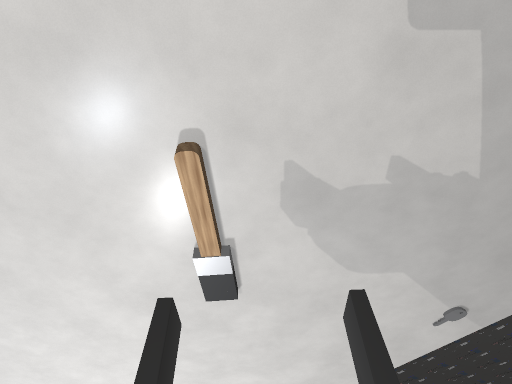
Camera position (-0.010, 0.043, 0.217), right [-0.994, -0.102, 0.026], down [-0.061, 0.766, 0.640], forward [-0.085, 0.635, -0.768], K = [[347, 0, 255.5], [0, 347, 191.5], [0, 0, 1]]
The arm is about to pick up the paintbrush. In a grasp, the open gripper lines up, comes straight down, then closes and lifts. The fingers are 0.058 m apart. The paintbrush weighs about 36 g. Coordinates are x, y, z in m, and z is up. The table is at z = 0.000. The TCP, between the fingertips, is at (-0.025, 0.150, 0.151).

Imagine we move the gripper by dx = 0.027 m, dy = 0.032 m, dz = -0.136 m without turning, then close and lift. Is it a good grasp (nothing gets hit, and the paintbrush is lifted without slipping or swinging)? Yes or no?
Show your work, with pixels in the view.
Open fingertips: (169, 158) and (252, 155)
Their height above the table: 0.015 m
Way in: clear.
Between the pads: nothing. They close 0.003 m short of it.
Answer: No

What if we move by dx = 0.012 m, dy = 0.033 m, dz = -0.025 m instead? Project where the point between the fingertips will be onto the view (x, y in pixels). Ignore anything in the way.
(226, 297)

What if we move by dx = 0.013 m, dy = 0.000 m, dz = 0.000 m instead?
(223, 306)

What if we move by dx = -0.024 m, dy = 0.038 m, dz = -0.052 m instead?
(293, 261)

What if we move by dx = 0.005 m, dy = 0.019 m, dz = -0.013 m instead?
(243, 304)

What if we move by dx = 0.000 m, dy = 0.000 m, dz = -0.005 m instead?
(261, 296)

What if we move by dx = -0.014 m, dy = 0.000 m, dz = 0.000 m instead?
(301, 309)

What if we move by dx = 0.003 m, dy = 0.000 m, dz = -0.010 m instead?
(251, 282)

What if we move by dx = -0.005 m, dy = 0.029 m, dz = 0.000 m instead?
(267, 348)
